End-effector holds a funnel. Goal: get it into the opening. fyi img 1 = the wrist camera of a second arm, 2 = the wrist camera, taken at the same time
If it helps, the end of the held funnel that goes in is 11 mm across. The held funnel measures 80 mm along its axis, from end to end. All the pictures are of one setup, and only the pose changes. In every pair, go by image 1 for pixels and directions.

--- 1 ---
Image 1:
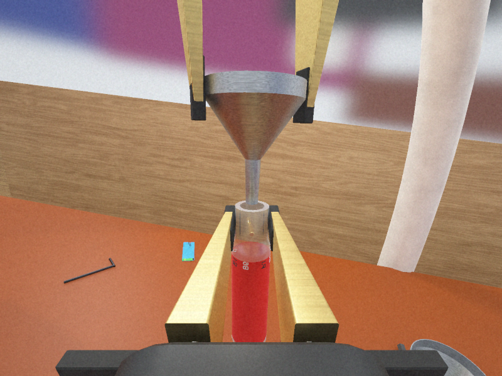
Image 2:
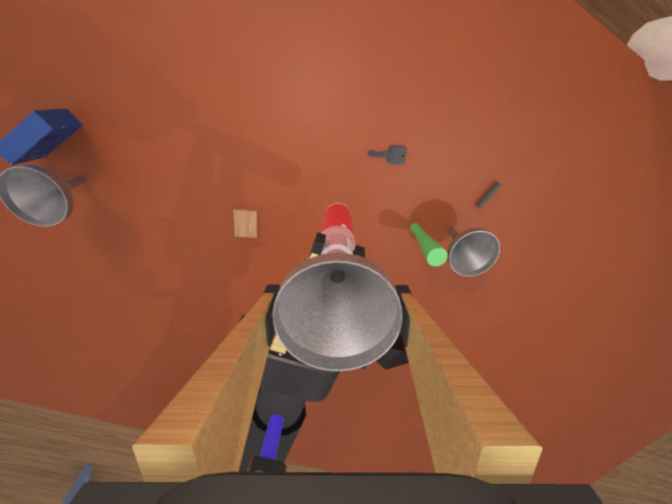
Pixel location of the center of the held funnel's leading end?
x=251, y=202
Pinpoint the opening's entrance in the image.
x=252, y=205
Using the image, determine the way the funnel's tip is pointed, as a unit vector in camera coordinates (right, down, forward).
[-0.02, 0.96, 0.28]

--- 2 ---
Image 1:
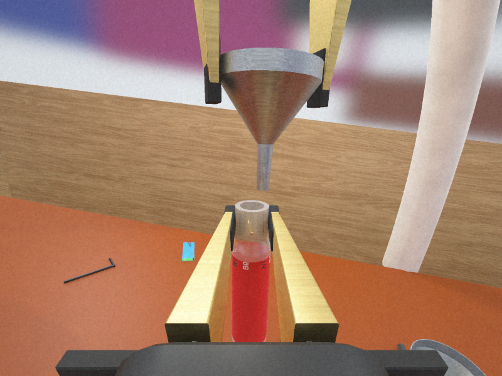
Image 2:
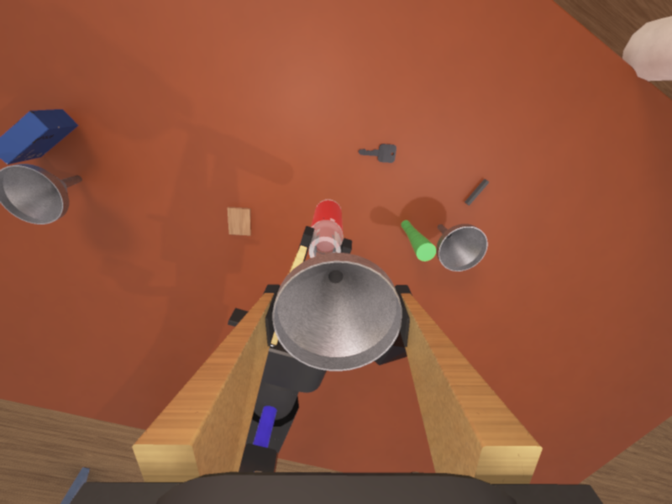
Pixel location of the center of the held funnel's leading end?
x=262, y=189
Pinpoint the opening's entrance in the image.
x=252, y=205
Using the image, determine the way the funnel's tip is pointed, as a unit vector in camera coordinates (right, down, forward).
[-0.04, 0.96, 0.28]

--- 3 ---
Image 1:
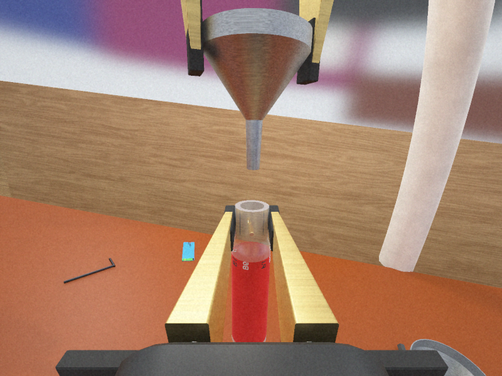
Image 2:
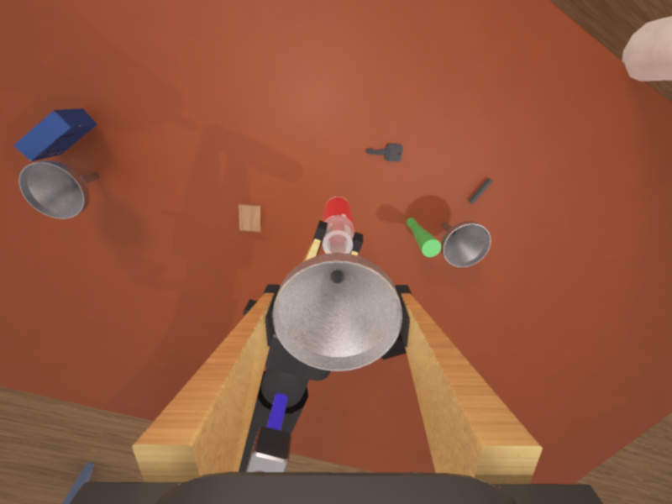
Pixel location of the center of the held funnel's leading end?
x=253, y=168
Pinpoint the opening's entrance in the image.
x=252, y=205
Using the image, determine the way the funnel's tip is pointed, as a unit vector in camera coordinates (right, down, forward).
[-0.02, 0.96, 0.28]

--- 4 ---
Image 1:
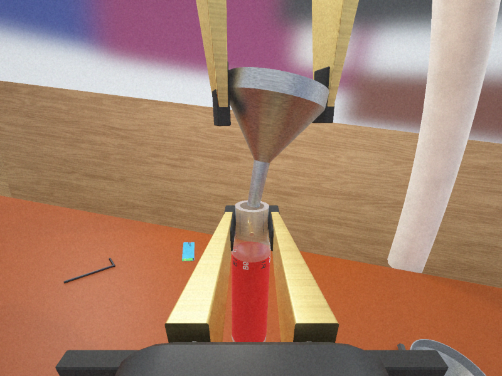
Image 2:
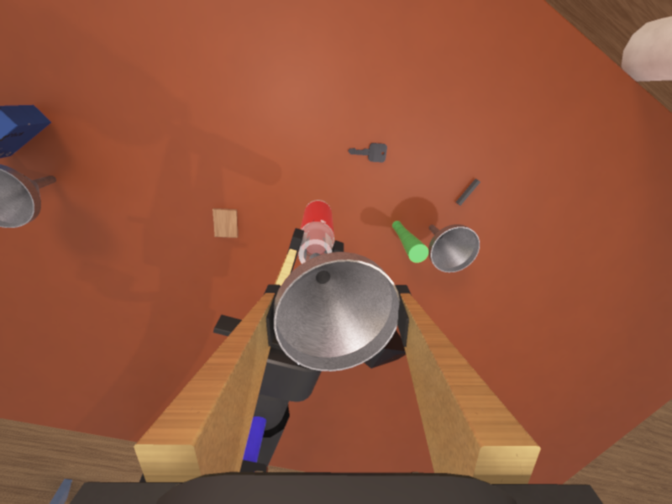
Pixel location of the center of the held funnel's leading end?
x=253, y=205
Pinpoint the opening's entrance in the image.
x=252, y=205
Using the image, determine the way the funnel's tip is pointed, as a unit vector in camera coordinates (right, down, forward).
[-0.19, 0.96, 0.22]

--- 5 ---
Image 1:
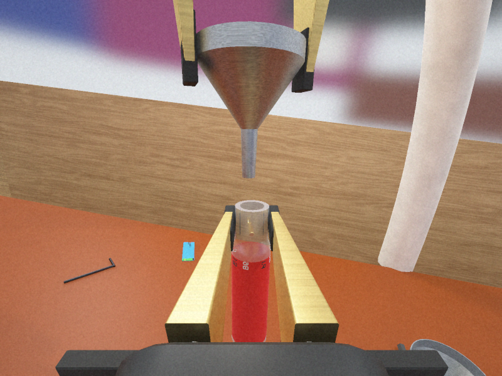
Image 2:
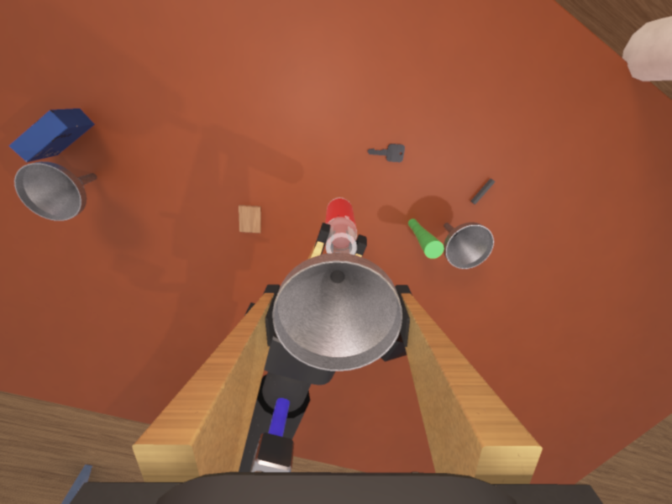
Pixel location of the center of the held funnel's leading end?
x=248, y=176
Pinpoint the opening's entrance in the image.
x=252, y=205
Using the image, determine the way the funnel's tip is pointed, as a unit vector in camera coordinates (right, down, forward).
[-0.02, 0.96, 0.28]

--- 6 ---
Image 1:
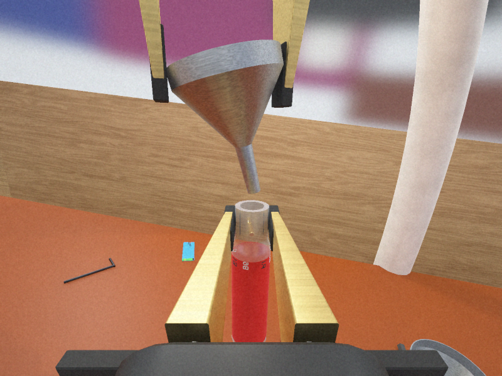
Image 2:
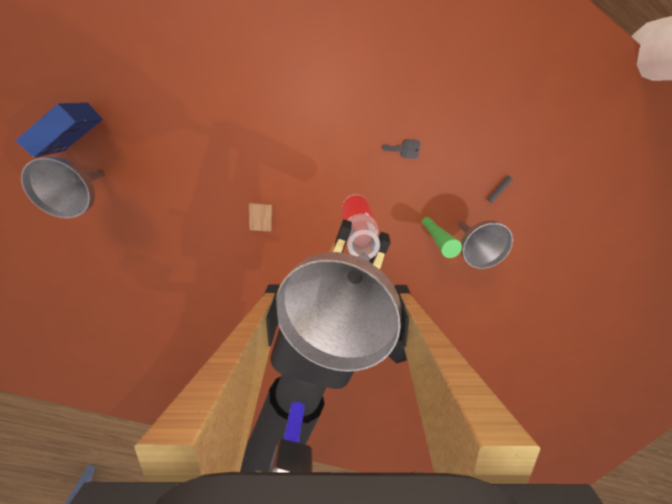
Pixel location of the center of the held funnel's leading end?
x=254, y=191
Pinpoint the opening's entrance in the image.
x=252, y=205
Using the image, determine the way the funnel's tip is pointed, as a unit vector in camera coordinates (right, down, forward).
[0.22, 0.91, 0.35]
